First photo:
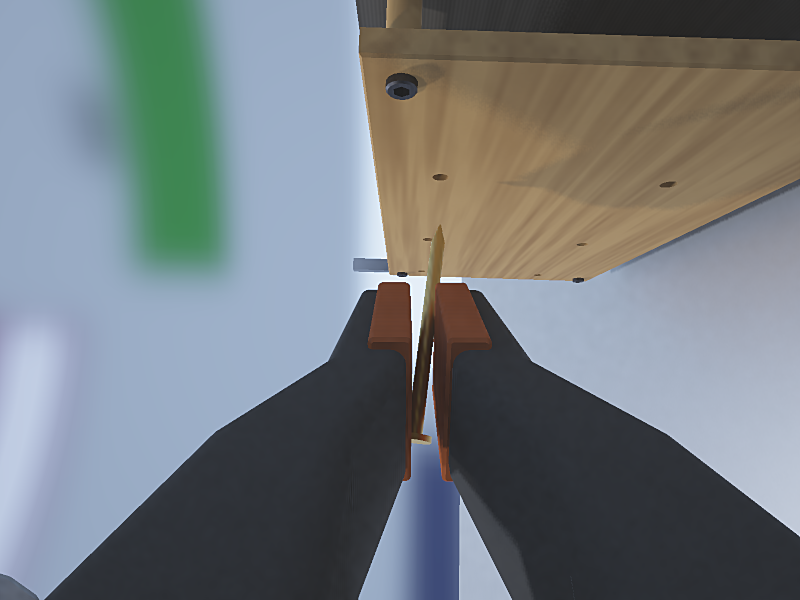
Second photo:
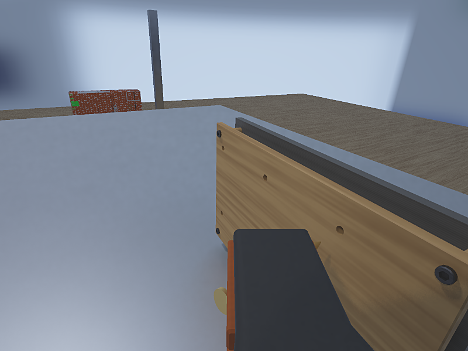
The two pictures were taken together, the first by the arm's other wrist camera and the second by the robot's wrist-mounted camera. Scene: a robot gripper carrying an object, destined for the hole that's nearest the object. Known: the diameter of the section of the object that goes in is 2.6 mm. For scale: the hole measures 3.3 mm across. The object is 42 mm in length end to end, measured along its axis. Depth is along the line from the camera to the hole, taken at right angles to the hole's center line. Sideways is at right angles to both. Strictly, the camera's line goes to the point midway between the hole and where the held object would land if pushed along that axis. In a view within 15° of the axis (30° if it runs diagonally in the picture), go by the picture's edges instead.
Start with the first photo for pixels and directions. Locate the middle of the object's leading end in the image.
x=440, y=225
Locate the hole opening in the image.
x=440, y=177
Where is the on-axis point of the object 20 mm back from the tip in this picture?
x=428, y=318
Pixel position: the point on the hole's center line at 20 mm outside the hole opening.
x=438, y=273
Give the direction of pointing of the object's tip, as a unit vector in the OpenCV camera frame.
[0.13, -0.92, 0.37]
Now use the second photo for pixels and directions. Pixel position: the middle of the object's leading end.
x=320, y=241
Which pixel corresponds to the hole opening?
x=340, y=230
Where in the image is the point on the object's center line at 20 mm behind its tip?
x=282, y=265
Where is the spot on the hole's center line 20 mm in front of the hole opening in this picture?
x=294, y=246
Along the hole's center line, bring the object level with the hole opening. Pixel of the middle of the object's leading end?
x=344, y=233
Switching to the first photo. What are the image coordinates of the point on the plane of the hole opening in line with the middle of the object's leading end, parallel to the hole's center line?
x=441, y=173
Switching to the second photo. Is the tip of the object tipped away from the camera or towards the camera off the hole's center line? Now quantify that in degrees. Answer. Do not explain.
14° away
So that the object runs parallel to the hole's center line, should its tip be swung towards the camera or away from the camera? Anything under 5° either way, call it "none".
towards
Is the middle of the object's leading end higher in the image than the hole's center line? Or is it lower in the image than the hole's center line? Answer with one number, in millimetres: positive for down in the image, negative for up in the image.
1
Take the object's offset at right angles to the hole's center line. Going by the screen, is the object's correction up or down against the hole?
The correction is up on the screen.
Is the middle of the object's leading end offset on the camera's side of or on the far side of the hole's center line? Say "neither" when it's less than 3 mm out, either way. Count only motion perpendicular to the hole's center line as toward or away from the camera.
neither
